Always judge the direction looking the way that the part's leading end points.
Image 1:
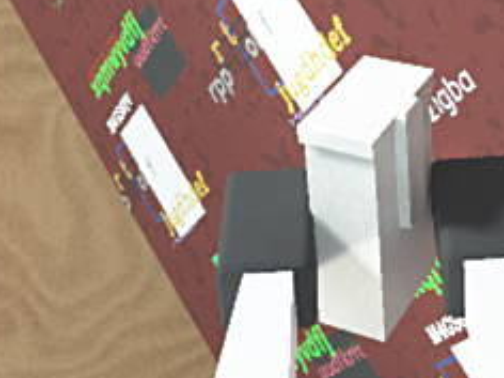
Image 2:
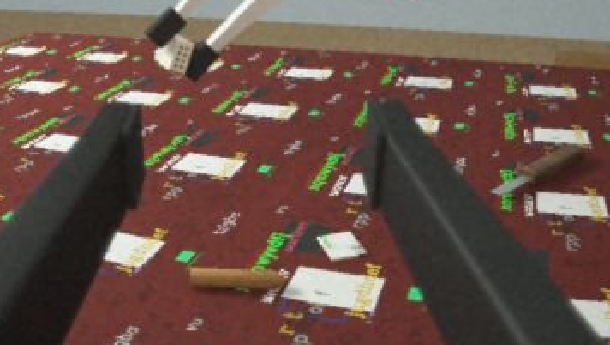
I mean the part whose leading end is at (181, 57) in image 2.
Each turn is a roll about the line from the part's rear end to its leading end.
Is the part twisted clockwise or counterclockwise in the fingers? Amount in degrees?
28 degrees clockwise
